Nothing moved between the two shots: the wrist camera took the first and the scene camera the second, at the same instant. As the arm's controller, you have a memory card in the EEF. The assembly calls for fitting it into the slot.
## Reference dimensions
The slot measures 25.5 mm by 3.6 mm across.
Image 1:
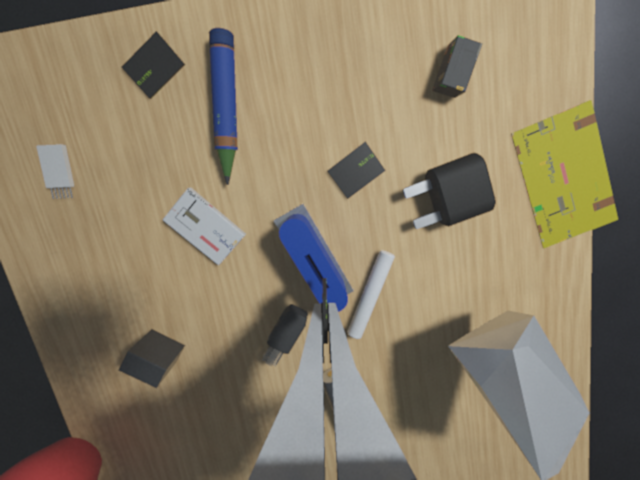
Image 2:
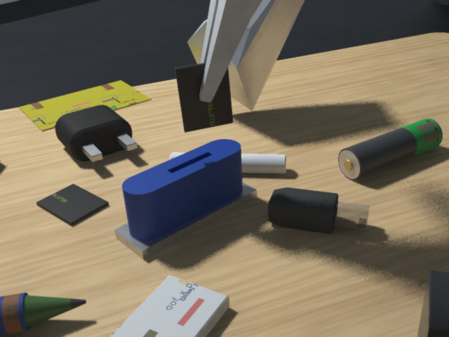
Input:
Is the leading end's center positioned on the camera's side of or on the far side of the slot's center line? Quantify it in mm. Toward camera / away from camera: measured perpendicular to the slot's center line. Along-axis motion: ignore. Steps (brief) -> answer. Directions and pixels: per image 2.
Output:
Image 2: leading end at [208, 127], slot at [190, 162]
Image 1: leading end at [325, 297], slot at [316, 272]
Let g be the gap along the axis, d the offset away from image 2's camera, and s the offset to the right in image 2
s ≈ 10.0 mm
In image 2 it looks 16.0 mm out along the axis: 0.88 g + 0.48 d - 0.01 s = 16.0
In image 1 it looks 4.9 mm across the axis (right is positive): 0.99 d - 0.13 s = 4.9
Solving: g = 14.9 mm, d = 6.3 mm
So: 6.3 mm to the far side
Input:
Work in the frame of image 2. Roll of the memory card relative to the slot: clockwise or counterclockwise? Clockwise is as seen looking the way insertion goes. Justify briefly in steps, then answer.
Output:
Across its leading end, its midline runs from [184, 131] to [232, 122]
Matched to the slot, that would run from [189, 136] to [227, 118]
So it's rolled about 28° clockwise
So: clockwise
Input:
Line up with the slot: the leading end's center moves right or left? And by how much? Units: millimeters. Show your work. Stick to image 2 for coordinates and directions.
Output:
Leading end at [208, 127], slot at [190, 162]
Gap along the axis ≈ 14.9 mm
Pushed straight in, it lands at [210, 154]
Its miss has a component of 20.4 px right
Scale that way ≈ 2.05 px/mm
Offset = 20.4 / 2.05 = 10.0 mm
So: 10.0 mm left
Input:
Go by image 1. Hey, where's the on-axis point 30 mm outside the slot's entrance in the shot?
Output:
[316, 289]
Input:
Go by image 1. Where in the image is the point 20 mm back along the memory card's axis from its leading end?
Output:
[325, 311]
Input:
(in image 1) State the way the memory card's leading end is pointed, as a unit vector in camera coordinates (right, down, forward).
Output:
[0.02, -0.16, 0.99]
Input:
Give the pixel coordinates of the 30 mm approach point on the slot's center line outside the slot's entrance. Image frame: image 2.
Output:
[185, 104]
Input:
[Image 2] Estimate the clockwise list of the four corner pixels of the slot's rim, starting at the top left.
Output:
[167, 170], [208, 151], [213, 154], [171, 172]
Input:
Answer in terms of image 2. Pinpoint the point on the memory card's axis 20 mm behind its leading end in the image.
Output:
[204, 88]
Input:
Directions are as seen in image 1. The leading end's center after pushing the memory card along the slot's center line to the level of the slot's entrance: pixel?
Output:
[324, 288]
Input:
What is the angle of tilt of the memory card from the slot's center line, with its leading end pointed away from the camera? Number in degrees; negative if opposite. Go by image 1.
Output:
+3
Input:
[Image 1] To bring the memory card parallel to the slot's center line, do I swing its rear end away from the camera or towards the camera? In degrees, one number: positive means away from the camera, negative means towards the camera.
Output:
+3
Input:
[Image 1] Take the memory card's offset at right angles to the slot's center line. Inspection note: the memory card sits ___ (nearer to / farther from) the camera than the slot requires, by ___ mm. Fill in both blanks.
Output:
Farther from, 10.9 mm
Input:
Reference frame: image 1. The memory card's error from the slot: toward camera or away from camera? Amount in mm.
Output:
Away from camera, 10.9 mm.
